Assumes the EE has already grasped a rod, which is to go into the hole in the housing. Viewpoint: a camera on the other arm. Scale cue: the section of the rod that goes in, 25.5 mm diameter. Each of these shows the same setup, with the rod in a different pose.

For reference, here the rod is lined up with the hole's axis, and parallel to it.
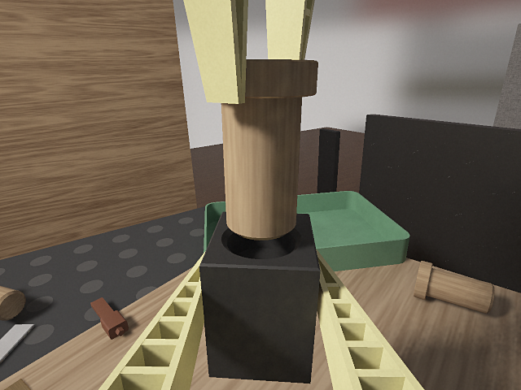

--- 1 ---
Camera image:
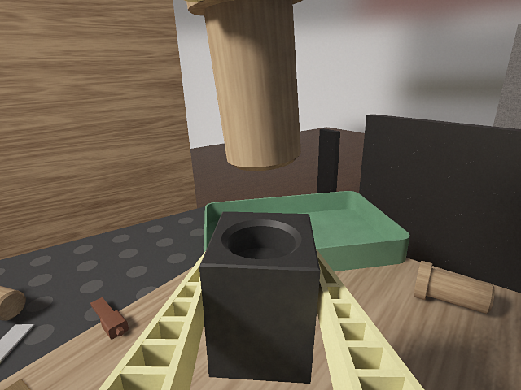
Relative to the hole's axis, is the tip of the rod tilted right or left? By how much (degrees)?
6° right

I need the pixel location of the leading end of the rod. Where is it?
(264, 160)

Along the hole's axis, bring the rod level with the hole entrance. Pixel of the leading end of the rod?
(264, 234)

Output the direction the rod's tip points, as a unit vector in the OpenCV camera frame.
[0.11, 0.91, 0.41]

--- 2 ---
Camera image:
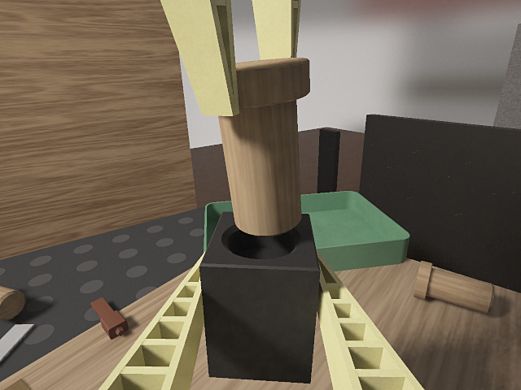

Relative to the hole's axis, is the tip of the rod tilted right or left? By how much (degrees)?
5° right

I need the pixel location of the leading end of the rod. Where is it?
(268, 221)

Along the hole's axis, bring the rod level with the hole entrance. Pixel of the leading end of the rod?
(268, 231)

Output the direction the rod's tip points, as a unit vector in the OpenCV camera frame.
[0.10, 0.88, 0.46]

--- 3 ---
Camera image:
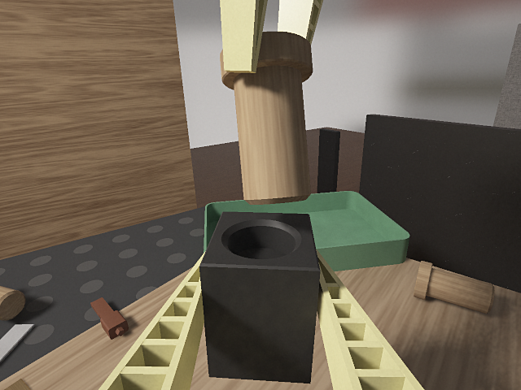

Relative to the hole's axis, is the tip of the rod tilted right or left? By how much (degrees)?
6° right

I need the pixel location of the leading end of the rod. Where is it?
(277, 201)

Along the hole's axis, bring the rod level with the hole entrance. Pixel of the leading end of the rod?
(277, 229)

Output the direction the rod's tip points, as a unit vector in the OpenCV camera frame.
[0.09, 1.00, 0.04]

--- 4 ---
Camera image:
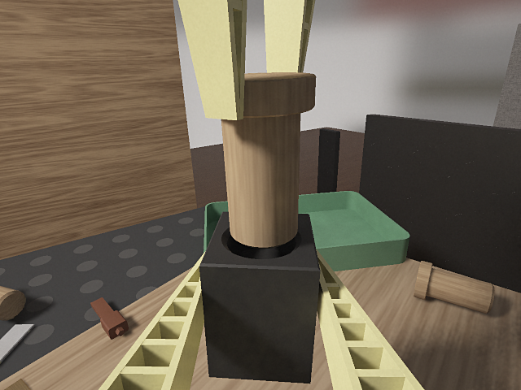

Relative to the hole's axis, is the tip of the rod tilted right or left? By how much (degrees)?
2° right

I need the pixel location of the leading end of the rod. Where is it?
(263, 232)

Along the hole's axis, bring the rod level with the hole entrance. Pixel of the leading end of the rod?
(263, 234)

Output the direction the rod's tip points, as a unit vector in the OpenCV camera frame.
[0.03, 0.91, 0.42]

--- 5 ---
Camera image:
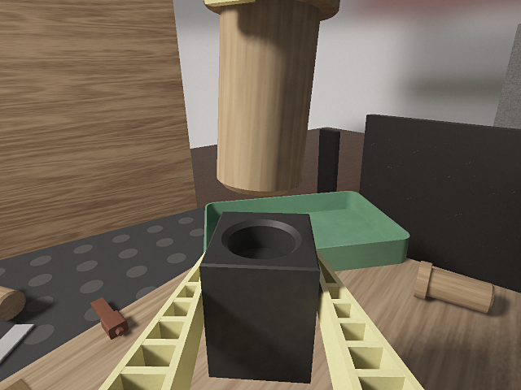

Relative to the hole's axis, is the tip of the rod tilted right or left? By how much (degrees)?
4° left

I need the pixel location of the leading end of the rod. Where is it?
(258, 184)

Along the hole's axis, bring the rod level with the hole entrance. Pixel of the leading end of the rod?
(258, 256)

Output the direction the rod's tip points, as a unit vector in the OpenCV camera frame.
[-0.06, 0.94, 0.34]

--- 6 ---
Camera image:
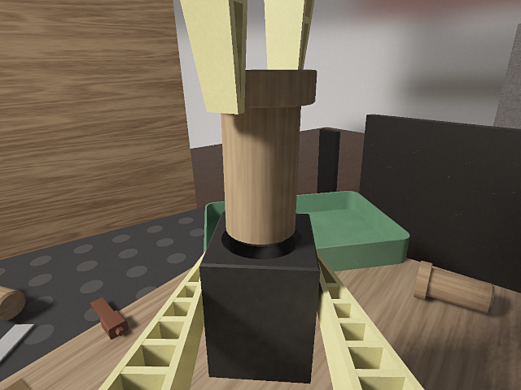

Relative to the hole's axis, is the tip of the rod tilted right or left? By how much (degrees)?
0°

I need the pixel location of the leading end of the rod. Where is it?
(260, 231)

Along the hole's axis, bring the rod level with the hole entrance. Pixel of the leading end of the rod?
(260, 237)

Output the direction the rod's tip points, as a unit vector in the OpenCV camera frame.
[0.00, 0.93, 0.38]

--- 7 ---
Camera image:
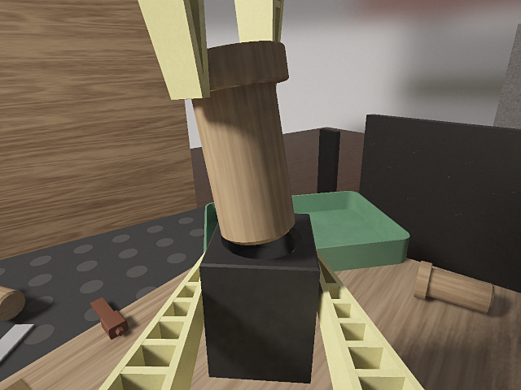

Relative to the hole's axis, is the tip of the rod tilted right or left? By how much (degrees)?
10° right

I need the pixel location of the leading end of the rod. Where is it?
(258, 230)

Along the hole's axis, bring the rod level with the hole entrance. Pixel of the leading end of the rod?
(259, 248)

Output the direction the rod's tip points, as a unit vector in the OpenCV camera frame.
[0.17, 0.94, 0.28]
